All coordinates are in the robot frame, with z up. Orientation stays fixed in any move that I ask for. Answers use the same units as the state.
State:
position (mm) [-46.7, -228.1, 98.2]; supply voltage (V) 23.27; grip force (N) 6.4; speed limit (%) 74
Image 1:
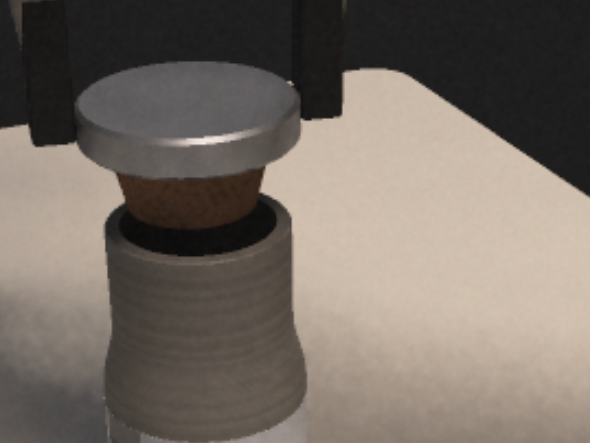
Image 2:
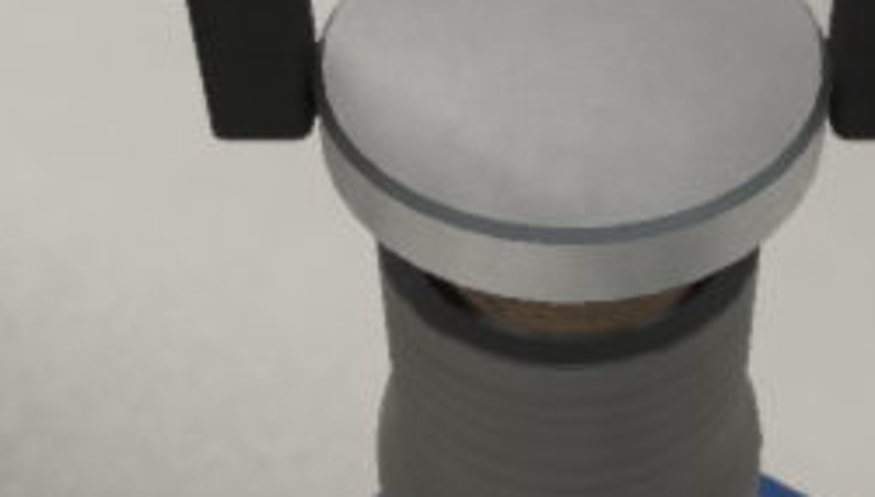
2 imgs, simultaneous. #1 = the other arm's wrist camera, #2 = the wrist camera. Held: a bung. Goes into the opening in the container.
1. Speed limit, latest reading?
74%
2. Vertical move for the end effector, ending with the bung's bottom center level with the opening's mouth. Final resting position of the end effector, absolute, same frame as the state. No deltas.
[-46.7, -228.1, 95.4]
